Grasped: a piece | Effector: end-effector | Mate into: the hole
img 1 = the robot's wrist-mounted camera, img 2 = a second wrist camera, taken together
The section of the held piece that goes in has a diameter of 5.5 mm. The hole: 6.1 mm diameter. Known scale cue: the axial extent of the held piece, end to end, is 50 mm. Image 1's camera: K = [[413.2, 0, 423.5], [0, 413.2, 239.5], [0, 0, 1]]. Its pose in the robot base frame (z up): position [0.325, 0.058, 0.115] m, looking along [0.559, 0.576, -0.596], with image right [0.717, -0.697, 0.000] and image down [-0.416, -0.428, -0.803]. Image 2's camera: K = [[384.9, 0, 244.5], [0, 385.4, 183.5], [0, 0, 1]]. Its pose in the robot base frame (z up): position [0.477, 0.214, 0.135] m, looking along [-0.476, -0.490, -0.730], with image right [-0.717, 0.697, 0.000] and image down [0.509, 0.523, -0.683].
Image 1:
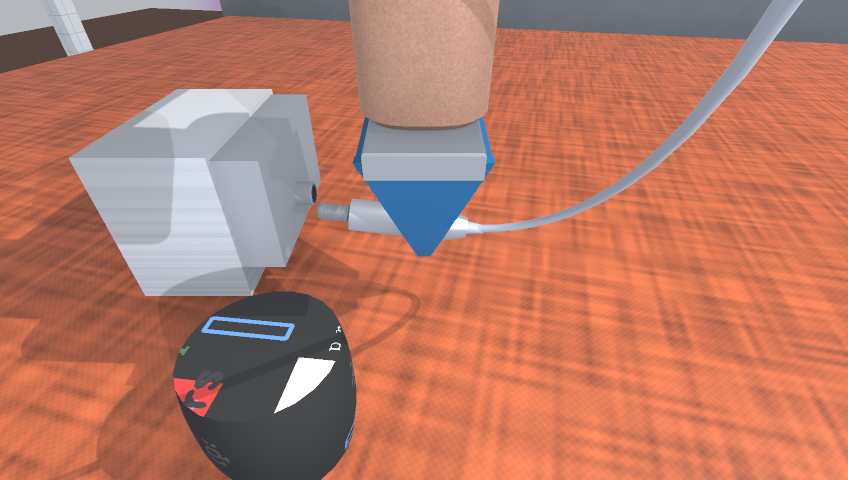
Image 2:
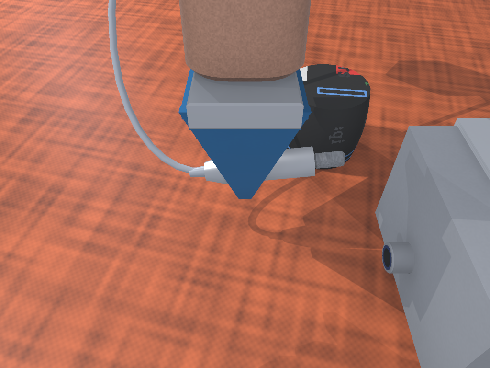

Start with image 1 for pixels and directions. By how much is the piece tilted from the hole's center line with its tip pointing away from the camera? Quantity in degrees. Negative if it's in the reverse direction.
-4
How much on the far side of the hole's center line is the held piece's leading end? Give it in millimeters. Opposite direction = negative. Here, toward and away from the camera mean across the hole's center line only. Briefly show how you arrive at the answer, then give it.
Image 1: tip at [317, 210], hole at [314, 193]
Image 2: tip at [344, 158], hole at [386, 257]
Let g be the gap along the axis, d the offset away from image 1's camera, and s the offset downward in image 1
s ≈ 6.1 mm
In image 1 it looks 1.0 mm out along the axis: 0.97 g + 0.26 d = 1.0
In image 2 it looks -34.8 mm across the axis (down is positive): 1.0 d + 0.02 s = -34.8
Solving: g = 10.4 mm, d = -34.9 mm
=> -34.9
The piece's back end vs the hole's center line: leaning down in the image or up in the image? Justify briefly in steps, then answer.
Tip at [317, 210]
50 mm back along its center line: [464, 227]
If it were straight, that would be at [467, 210]
The difference has a component of 17.4 px down in the image
At about 2.95 px/mm, that's 17.4 / 2.95 = 5.9 mm
Its back end leans asin(5.9 / 50) = 7° that way, so its tip points up in the image
=> Down
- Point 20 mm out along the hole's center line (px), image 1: [362, 193]
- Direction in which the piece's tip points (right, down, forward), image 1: [-0.99, -0.11, -0.08]
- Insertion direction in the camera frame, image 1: [-1.00, 0.00, 0.00]
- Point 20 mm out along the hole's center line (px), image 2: [325, 257]
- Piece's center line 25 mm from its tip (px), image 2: [274, 164]
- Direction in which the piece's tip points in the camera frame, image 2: [0.99, -0.09, -0.10]
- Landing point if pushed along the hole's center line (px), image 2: [373, 158]
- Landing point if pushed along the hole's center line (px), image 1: [287, 210]
